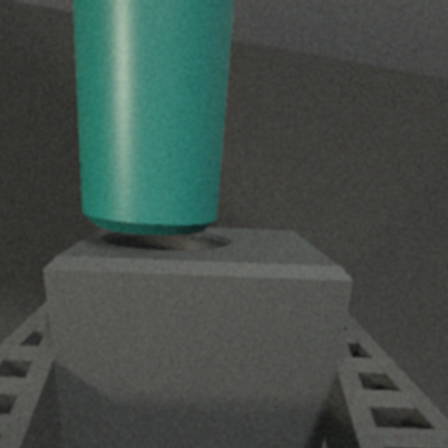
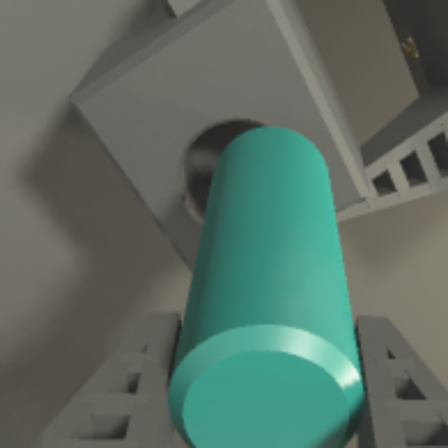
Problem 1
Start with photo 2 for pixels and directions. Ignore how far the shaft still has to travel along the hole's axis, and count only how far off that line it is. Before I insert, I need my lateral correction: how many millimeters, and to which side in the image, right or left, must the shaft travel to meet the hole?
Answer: 6.6 mm, left
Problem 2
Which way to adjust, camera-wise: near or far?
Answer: Far.
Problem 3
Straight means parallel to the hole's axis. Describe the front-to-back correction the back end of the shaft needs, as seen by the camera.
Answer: Leaning away from the camera
